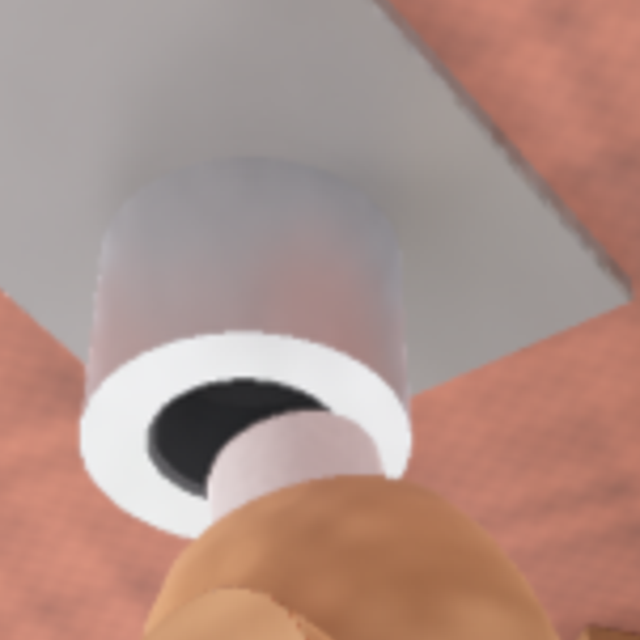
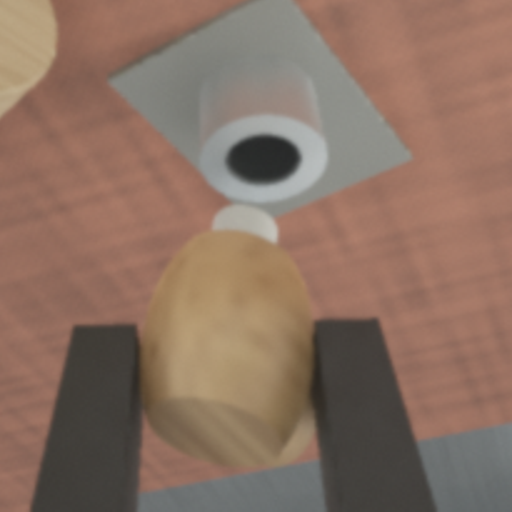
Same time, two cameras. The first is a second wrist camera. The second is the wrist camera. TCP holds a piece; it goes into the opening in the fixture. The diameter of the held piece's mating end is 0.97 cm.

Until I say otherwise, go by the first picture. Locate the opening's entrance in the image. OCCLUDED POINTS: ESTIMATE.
(245, 443)
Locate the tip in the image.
(292, 467)
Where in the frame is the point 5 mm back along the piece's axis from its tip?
(311, 549)
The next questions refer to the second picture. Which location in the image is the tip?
(245, 224)
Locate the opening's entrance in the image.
(263, 160)
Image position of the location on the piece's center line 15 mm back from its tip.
(230, 323)
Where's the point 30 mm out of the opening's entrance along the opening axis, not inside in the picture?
(284, 366)
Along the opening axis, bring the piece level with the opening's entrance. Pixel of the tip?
(243, 189)
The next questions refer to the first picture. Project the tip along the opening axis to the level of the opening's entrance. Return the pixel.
(293, 369)
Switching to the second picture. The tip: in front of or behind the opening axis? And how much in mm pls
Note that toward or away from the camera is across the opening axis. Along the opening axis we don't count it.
Behind, 6.5 mm
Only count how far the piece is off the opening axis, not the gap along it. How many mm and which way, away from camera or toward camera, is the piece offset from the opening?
6.5 mm away from the camera.
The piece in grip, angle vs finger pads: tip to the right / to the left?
Right
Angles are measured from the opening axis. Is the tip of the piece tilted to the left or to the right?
The tip is tilted to the right.
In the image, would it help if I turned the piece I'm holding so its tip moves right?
No
